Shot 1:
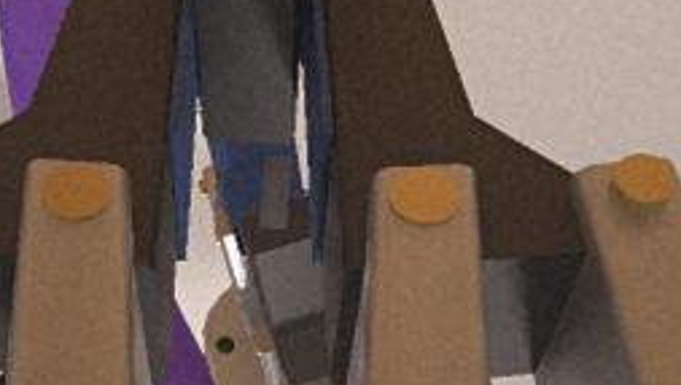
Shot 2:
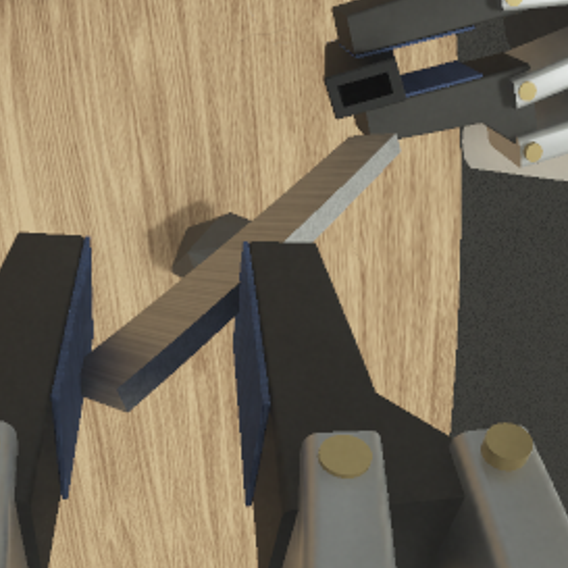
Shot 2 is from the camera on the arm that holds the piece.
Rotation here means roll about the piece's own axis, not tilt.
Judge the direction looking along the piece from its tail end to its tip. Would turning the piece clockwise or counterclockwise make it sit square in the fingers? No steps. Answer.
Clockwise
